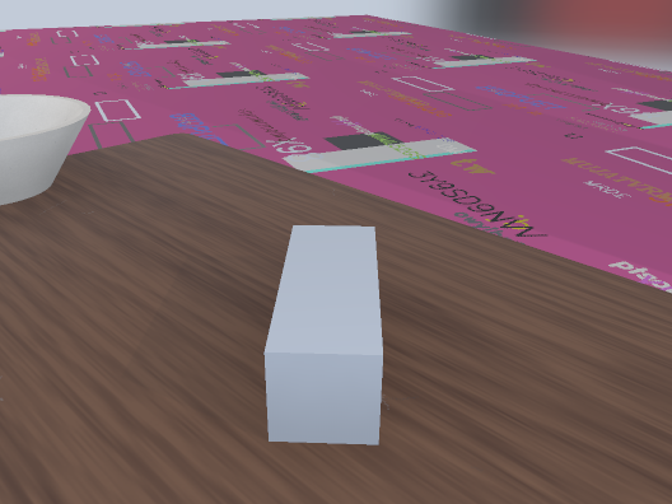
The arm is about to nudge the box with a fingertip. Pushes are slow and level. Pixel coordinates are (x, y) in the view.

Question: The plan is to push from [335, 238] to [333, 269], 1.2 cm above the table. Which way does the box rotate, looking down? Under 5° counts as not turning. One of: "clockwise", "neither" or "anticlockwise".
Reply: neither
